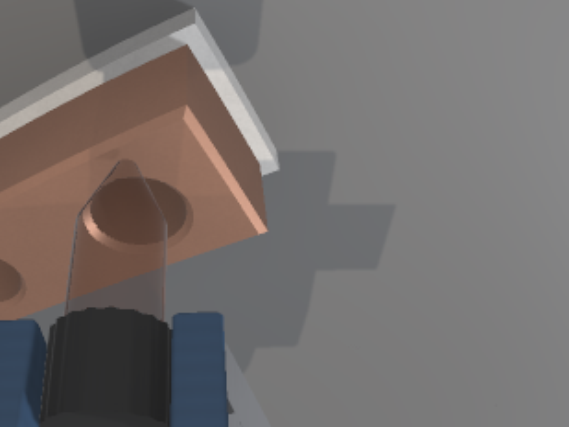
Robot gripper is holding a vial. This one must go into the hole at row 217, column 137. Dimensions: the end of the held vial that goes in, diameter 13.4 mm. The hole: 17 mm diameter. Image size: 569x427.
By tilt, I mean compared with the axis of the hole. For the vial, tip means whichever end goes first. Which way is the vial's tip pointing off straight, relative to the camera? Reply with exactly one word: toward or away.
toward
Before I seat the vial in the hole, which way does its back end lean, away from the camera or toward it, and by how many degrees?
Away from the camera, by 6 degrees.
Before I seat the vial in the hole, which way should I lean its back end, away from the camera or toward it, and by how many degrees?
Toward the camera, by 6 degrees.
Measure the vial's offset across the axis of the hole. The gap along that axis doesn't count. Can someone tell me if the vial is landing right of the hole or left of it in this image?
It's landing left of it.
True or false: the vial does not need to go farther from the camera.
False
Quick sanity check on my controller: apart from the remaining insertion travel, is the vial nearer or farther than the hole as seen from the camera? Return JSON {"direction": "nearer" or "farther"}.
{"direction": "nearer"}
